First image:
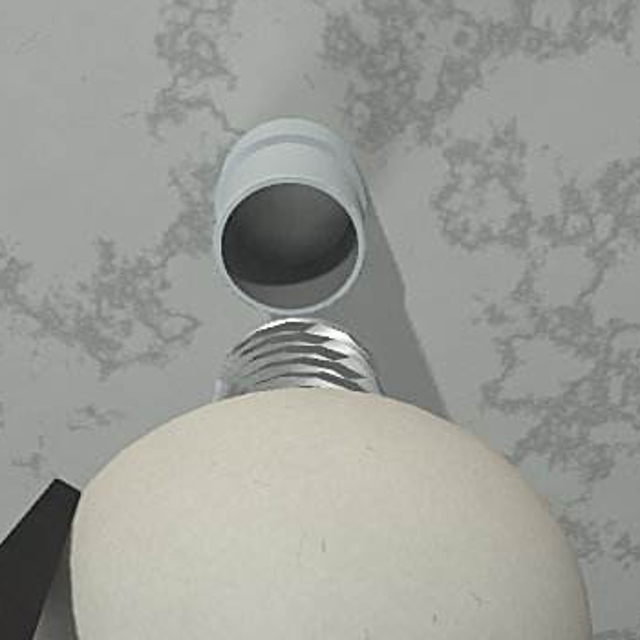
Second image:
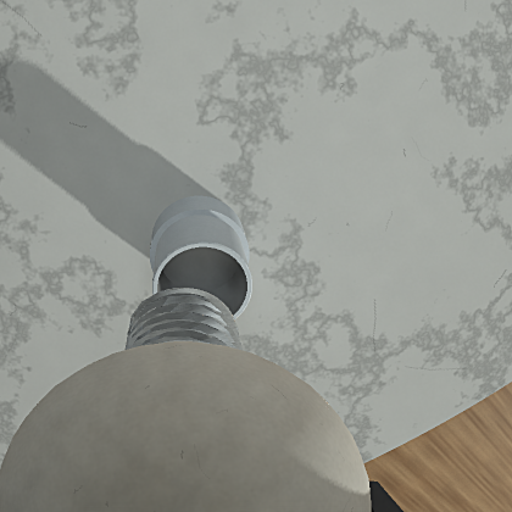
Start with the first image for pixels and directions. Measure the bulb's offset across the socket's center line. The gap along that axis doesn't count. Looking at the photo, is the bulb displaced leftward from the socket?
No
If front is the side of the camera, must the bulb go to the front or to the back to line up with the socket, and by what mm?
To the front, 9 mm.
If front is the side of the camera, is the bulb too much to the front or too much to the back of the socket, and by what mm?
Too much to the back, 9 mm.
